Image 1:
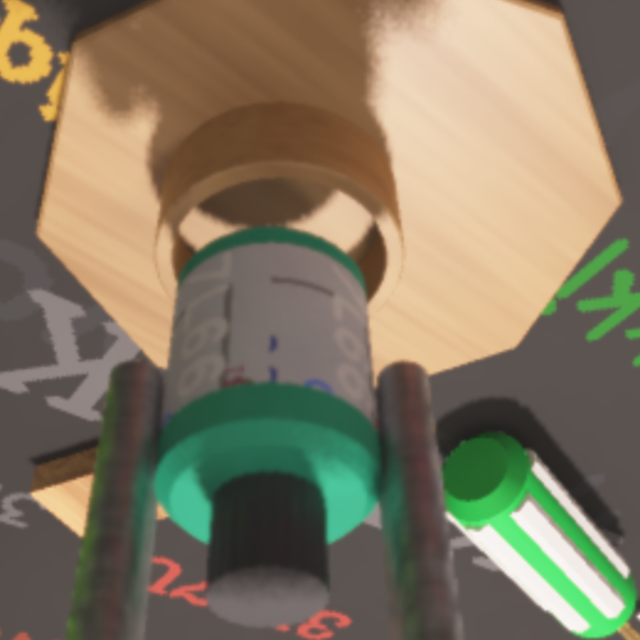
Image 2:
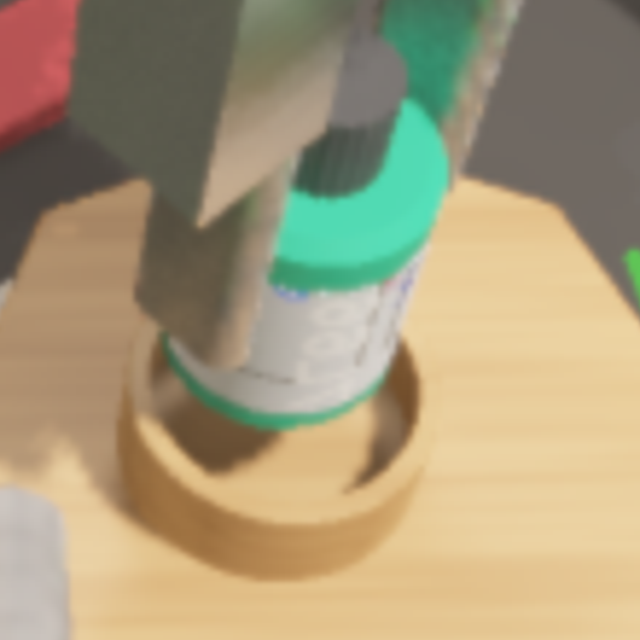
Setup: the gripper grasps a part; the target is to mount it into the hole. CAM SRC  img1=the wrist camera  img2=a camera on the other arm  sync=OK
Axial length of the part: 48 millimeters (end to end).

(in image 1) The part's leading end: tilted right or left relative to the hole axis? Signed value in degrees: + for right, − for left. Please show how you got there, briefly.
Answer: Leading end at (271, 288)
30 mm back along its center line: (269, 459)
If it were straight, that would be at (269, 459)
The difference has a component of 0.0 px left
At about 8.19 px/mm, that's 0.0 / 8.19 = 0.0 mm
Its tail end leans asin(0.0 / 30) = 0° that way
=> 0

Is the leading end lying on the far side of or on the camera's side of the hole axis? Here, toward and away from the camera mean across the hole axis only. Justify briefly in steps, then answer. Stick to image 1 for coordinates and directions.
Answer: Image 1: leading end at (271, 288), hole at (280, 264)
Image 2: leading end at (273, 339), hole at (285, 382)
Let g be the gap along the axis, d the offset away from image 1's camera, and s the offset to the right in image 1
s ≈ -1.2 mm
In image 1 it looks 3.6 mm out along the axis: 0.68 g + 0.74 d = 3.6
In image 2 it looks 4.5 mm out along the axis: 0.55 g - 0.43 d + 0.72 s = 4.5
Solving: g = 7.9 mm, d = -2.4 mm
=> camera's side
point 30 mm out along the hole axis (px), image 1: (279, 420)
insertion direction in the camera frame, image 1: [-0.03, -0.71, 0.71]
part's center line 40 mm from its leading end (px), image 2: (327, 126)
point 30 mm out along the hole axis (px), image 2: (324, 236)
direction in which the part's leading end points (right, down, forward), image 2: [-0.04, 0.54, 0.84]
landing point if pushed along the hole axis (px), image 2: (263, 374)
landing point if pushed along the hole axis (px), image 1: (272, 252)

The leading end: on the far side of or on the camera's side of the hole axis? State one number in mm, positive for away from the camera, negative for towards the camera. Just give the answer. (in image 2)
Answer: +0.2
